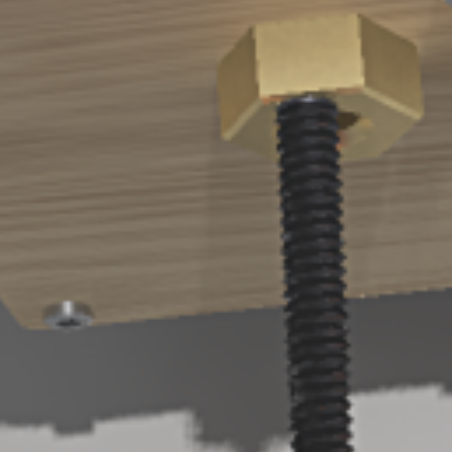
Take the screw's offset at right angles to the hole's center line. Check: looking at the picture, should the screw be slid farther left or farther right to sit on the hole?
Farther right

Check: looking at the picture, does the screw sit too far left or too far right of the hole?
Too far left

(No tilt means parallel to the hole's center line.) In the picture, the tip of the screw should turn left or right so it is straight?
left

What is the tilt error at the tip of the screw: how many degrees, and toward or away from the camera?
5.1° toward the camera

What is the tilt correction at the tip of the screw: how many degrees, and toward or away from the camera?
5.1° away from the camera

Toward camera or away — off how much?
6 mm toward the camera.

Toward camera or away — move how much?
6 mm away from the camera.
